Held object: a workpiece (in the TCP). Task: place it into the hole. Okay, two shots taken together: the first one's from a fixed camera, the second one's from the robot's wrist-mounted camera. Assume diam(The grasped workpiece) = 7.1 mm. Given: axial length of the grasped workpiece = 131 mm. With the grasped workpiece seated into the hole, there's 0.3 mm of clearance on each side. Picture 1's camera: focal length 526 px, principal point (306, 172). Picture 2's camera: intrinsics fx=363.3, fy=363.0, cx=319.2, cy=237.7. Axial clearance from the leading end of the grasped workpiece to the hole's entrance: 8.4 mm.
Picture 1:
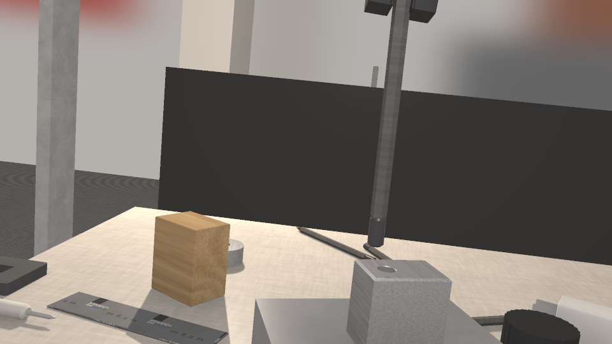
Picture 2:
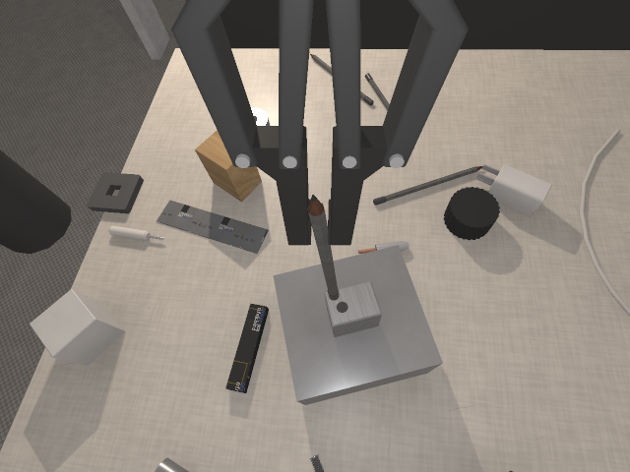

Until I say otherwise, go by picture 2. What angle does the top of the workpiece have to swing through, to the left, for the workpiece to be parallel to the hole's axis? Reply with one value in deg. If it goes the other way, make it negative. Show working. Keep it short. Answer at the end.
Lower end at (334, 295)
50 mm back along its center line: (328, 271)
If it were straight, that would be at (330, 267)
The difference has a component of 2.1 px to the left
At about 1.81 px/mm, that's 2.1 / 1.81 = 1.2 mm
Its top leans asin(1.2 / 50) = 1° that way, so its lower end points to the right
Answer: -1

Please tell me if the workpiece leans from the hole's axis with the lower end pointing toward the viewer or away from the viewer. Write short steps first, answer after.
If it were straight, the workpiece would be seen about 18° from end-on
It's seen about 16° from end-on
Its top leans 18 - 16 = 2° toward the viewer, so its lower end points away from the viewer
Answer: Away

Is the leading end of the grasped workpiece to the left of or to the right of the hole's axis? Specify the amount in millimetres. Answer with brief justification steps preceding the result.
Lower end at (334, 295), hole at (342, 307)
Gap along the axis ≈ 8.4 mm
Pushed straight in, it lands at (334, 299)
Its miss has a component of 7.1 px to the left
Scale that way ≈ 1.45 px/mm
Offset = 7.1 / 1.45 = 4.9 mm
Answer: 4.9 mm left

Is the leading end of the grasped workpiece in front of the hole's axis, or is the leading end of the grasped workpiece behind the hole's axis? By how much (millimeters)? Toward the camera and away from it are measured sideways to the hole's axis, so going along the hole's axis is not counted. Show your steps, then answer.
Picture 2: lower end at (334, 295), hole at (342, 307)
Picture 1: lower end at (375, 245), hole at (386, 269)
Let g be the gap along the axis, d the offset away from picture 2's camera, and s the offset to the right in picture 2
s ≈ -4.9 mm
In picture 2 it looks 7.8 mm out along the axis: 0.28 g + 0.96 d + 0.03 s = 7.8
In picture 1 it looks 9.3 mm out along the axis: 0.95 g + 0.3 d + 0.08 s = 9.3
Solving: g = 8.4 mm, d = 5.8 mm
Answer: 5.8 mm behind
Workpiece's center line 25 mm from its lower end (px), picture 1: (381, 189)
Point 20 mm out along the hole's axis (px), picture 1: (392, 223)
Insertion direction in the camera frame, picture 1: [-0.10, 0.98, 0.15]
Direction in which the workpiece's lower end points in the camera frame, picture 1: [-0.08, 0.98, 0.20]
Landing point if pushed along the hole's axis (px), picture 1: (372, 263)
